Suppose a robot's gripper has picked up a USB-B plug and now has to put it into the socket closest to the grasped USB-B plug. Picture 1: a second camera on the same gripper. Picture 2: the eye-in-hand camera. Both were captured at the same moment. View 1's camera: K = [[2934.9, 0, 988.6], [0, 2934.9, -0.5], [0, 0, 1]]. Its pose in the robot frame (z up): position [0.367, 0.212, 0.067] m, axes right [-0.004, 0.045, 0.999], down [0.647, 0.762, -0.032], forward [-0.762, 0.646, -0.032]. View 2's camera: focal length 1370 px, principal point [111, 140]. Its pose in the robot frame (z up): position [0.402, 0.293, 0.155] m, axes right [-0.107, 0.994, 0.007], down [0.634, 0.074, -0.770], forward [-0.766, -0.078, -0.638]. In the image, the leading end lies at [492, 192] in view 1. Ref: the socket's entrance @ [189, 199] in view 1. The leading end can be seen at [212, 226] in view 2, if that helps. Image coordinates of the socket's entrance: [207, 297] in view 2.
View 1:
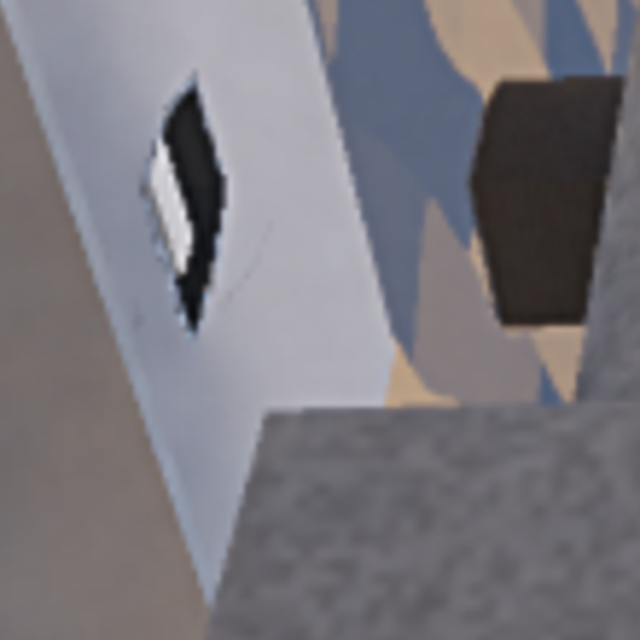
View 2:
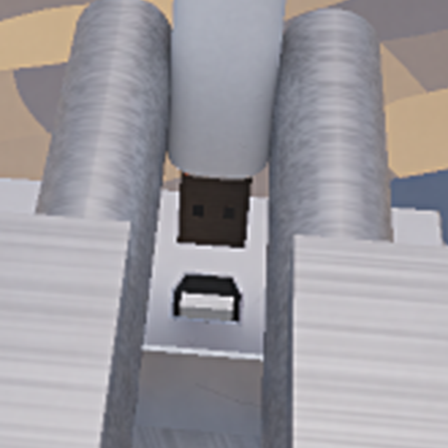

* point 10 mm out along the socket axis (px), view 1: [437, 191]
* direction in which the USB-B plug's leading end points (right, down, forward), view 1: [-1.00, 0.03, 0.03]
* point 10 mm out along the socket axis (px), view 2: [211, 239]
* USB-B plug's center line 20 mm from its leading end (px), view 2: [222, 93]
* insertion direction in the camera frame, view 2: [-0.01, 0.77, 0.64]
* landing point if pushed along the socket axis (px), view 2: [207, 298]
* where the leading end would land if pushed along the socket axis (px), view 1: [188, 201]

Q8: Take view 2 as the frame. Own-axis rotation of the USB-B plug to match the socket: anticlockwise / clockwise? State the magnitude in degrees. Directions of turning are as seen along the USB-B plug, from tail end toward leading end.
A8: 0.0°

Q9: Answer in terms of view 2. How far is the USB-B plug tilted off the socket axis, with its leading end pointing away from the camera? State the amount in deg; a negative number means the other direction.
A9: +0.1

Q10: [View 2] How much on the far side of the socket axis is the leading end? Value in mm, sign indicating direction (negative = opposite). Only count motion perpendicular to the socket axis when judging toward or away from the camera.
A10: -0.2
